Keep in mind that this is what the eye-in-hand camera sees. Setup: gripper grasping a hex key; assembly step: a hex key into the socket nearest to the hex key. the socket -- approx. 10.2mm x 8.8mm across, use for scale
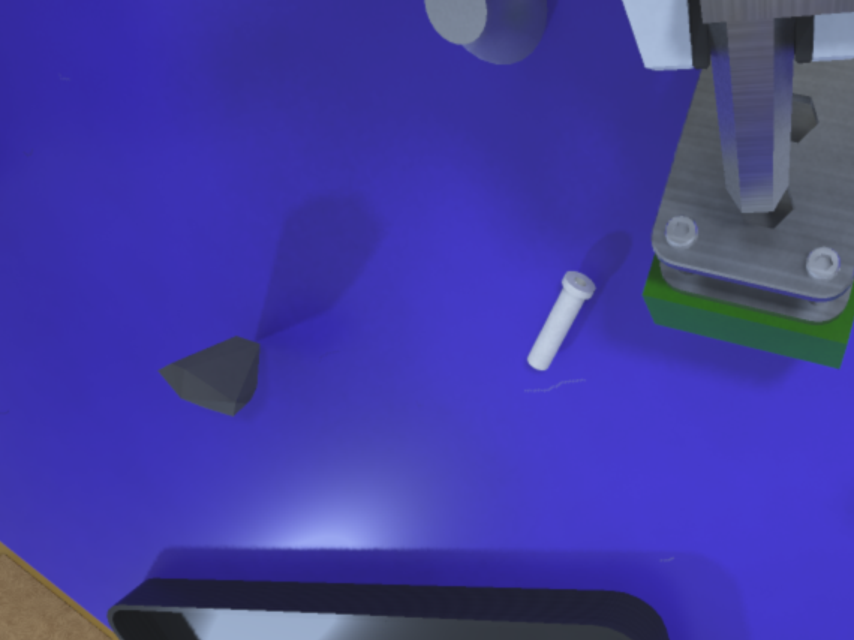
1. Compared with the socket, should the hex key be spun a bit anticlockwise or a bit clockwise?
clockwise
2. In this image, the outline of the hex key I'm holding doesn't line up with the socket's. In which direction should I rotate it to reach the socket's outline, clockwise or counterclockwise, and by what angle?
Clockwise, 16°.
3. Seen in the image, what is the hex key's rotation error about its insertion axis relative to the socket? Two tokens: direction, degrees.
anticlockwise 16
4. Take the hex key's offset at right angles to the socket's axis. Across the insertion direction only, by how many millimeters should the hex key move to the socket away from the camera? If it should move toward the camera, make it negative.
+1.8 mm
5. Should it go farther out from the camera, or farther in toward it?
Farther out from the camera, 1.8 mm.
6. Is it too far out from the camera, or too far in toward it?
Too far in toward the camera, 1.8 mm.
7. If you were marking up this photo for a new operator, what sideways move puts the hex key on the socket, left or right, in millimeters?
Right, 1.4 mm
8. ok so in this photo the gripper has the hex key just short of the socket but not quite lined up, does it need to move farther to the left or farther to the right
farther to the right
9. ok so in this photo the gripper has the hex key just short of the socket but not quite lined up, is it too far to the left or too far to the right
too far to the left
